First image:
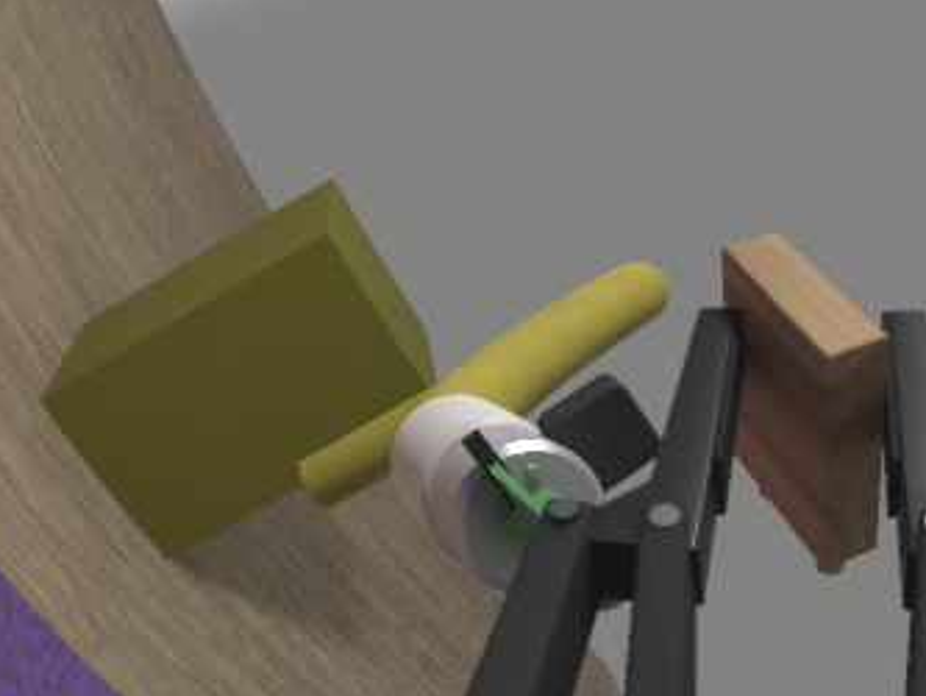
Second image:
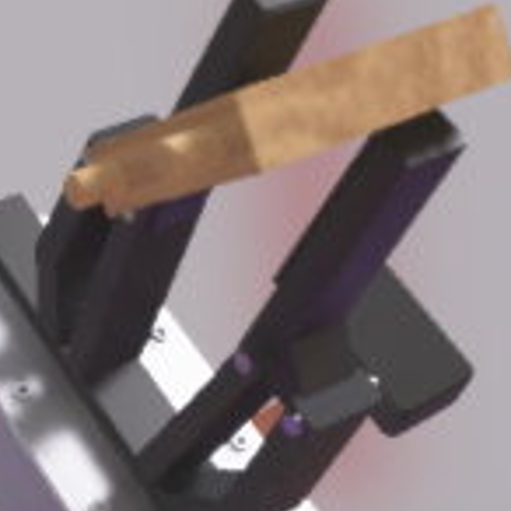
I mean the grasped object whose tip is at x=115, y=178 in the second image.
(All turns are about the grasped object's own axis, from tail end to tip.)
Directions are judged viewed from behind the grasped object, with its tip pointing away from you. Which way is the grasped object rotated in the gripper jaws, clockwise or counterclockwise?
counterclockwise
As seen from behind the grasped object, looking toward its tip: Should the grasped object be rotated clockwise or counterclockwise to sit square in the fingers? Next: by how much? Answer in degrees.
31 degrees clockwise
